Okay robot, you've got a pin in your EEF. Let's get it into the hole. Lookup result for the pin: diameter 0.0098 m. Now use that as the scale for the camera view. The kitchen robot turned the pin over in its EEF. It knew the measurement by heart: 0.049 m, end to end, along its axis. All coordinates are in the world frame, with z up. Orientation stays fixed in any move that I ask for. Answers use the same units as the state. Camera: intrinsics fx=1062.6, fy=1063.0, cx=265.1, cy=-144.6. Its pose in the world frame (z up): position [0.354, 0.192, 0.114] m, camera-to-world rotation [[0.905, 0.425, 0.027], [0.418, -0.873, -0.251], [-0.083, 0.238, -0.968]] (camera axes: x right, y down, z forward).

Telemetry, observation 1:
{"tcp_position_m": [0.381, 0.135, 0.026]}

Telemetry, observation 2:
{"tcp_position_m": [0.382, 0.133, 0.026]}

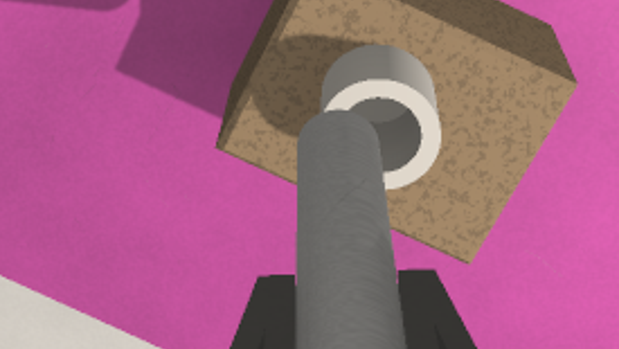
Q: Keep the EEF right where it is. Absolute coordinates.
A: [0.382, 0.133, 0.026]
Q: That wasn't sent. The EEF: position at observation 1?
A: [0.381, 0.135, 0.026]
